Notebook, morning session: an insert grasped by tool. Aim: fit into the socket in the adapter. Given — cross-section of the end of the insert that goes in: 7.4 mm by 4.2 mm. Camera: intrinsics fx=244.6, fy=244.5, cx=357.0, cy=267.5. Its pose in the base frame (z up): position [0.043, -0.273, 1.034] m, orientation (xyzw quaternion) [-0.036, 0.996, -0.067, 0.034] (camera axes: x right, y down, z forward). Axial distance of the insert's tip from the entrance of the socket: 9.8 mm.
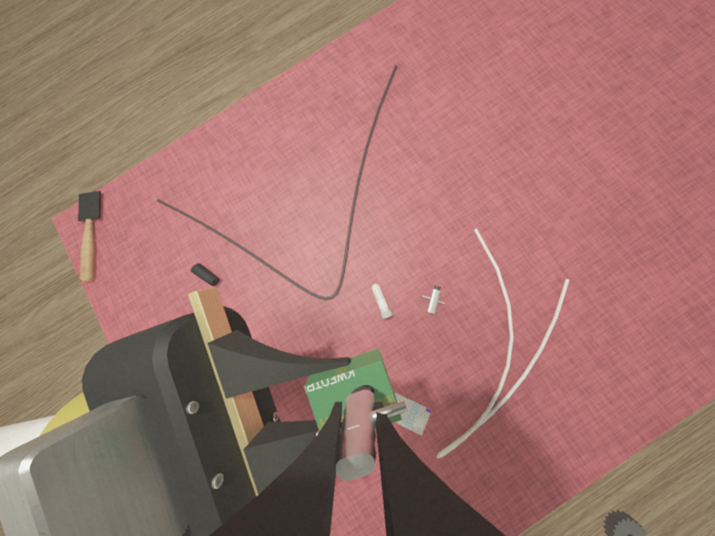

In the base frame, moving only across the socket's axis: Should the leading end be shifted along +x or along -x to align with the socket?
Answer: -x

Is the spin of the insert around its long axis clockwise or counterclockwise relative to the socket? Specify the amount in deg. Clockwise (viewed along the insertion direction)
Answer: 1 degree counterclockwise

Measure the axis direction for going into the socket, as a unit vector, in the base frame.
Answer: [0.05, -0.13, -0.99]

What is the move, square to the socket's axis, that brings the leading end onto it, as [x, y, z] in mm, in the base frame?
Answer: [-1.7, 4.8, -0.7]

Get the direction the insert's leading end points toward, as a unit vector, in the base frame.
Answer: [0.03, -0.14, -0.99]

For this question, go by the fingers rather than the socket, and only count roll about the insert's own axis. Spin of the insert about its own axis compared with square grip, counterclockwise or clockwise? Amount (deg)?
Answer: 20 degrees counterclockwise

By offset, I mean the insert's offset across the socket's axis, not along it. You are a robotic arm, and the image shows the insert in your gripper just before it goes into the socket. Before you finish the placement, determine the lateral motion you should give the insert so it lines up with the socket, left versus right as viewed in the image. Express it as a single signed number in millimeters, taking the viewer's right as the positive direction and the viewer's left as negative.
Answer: +1.4 mm

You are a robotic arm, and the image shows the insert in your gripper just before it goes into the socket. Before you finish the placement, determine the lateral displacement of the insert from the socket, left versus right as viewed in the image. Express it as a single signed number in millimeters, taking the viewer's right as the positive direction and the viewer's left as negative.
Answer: -1.4 mm

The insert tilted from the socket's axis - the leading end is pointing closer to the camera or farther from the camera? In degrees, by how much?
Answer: 1 degree closer

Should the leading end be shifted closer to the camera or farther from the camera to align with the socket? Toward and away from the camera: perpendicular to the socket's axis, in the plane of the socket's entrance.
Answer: farther

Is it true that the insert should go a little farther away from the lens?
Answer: Yes
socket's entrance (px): (363, 392)
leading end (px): (360, 392)
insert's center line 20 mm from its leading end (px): (357, 428)
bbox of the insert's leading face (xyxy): [350, 385, 370, 398]
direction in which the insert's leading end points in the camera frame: [0.05, -0.01, 1.00]
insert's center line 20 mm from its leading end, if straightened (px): (359, 428)
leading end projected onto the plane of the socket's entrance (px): (360, 380)
